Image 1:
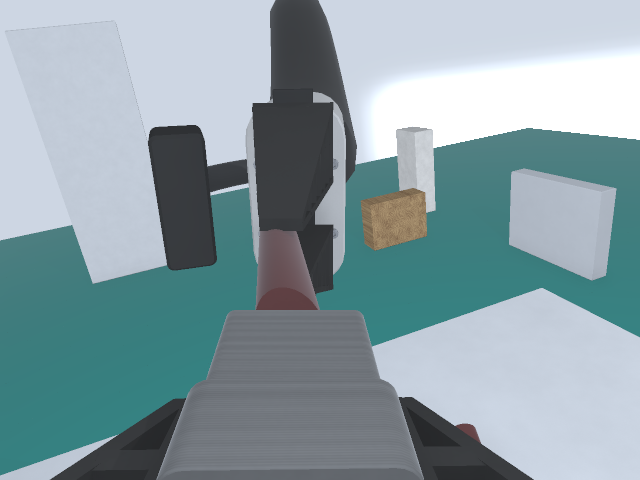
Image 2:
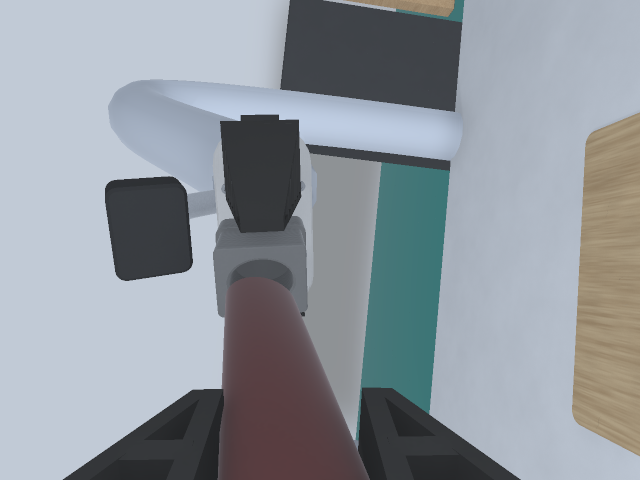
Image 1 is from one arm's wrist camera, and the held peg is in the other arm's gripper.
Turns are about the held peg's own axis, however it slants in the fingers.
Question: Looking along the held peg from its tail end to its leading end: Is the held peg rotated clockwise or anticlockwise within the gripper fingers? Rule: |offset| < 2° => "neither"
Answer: clockwise
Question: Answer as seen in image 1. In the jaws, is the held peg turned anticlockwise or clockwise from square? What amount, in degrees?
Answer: anticlockwise, 22°
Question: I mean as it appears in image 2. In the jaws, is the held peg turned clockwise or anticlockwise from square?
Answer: clockwise
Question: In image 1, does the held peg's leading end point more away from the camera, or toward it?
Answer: toward
